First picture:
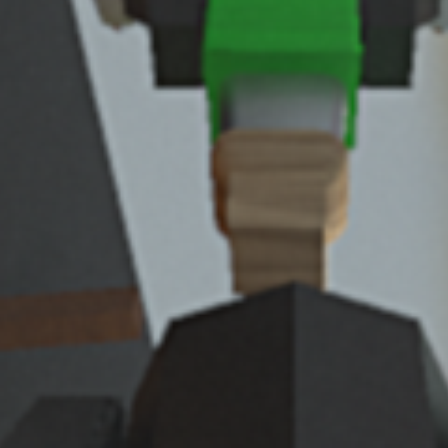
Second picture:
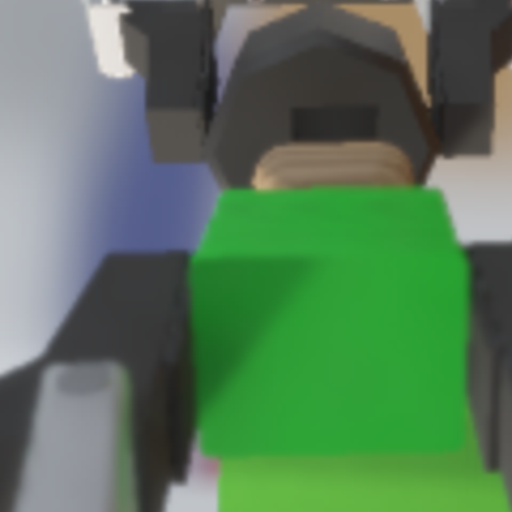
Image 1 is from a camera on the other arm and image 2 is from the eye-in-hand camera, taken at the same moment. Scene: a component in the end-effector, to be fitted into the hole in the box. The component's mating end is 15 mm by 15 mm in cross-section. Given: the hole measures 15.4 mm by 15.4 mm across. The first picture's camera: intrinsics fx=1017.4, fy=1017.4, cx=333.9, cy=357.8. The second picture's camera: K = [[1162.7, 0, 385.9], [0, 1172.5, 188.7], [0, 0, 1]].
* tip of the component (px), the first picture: (278, 262)
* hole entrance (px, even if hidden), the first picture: (275, 385)
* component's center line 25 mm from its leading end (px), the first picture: (280, 162)
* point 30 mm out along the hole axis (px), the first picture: (277, 244)
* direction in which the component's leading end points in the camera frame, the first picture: [0.02, 0.75, -0.67]
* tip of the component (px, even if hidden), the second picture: (335, 188)
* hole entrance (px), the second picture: (336, 148)
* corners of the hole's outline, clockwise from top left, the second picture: (292, 107), (378, 105), (379, 188), (294, 190)
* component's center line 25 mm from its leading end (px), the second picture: (334, 232)
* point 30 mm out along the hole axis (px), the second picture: (336, 196)
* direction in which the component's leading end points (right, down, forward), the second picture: [-0.03, -0.24, 0.97]
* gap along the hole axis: 25.6 mm
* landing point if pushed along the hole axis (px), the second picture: (335, 148)
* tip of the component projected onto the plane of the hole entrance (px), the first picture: (276, 386)

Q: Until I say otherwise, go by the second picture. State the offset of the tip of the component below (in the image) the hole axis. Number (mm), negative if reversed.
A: 0.0

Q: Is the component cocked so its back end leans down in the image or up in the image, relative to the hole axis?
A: up
